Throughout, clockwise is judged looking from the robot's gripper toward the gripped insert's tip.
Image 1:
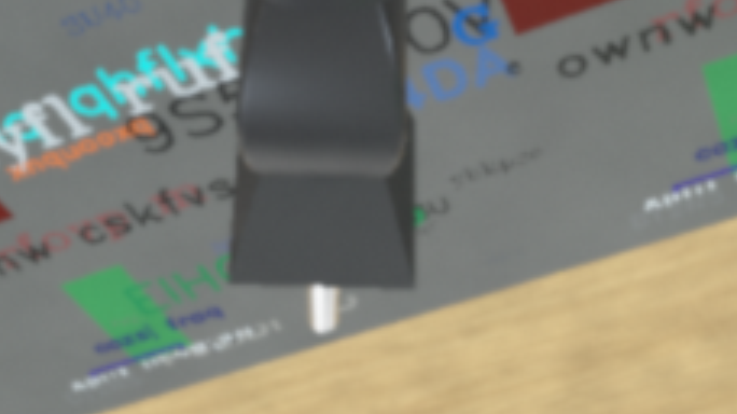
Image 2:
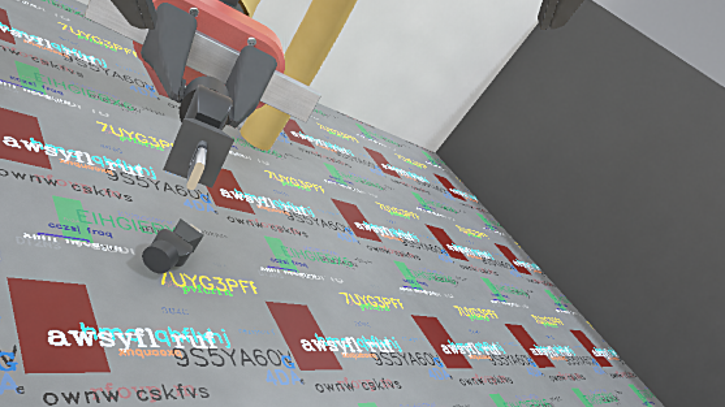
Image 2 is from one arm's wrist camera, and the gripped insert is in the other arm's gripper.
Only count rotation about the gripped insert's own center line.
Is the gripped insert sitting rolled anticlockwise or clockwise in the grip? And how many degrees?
clockwise, 2°
